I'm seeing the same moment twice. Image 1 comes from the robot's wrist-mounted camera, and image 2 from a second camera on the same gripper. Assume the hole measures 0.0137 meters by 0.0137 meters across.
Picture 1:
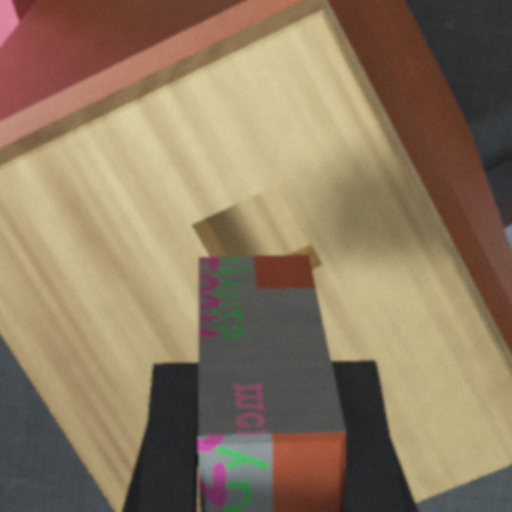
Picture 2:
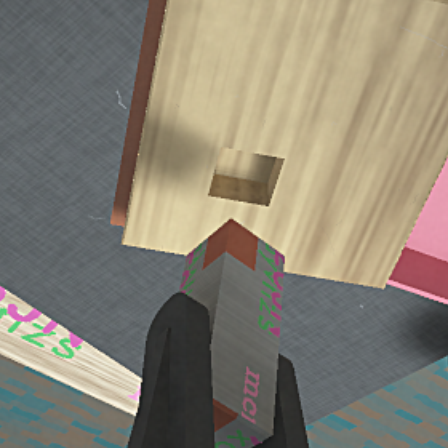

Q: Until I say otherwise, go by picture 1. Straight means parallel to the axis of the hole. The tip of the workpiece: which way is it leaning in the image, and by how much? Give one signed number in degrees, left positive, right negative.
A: 4.6°
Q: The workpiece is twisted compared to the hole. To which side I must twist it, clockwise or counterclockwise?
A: Counterclockwise
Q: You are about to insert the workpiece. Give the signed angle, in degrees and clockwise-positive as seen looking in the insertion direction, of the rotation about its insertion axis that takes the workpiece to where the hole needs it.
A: -27.4°
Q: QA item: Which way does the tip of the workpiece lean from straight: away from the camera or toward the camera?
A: The tip leans 3.0° away from the camera.
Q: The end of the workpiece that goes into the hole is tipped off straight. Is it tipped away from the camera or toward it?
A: away
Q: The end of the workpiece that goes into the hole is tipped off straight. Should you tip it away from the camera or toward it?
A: toward
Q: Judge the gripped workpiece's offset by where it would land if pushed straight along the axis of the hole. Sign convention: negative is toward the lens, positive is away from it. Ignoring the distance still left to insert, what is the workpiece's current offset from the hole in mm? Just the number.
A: -3
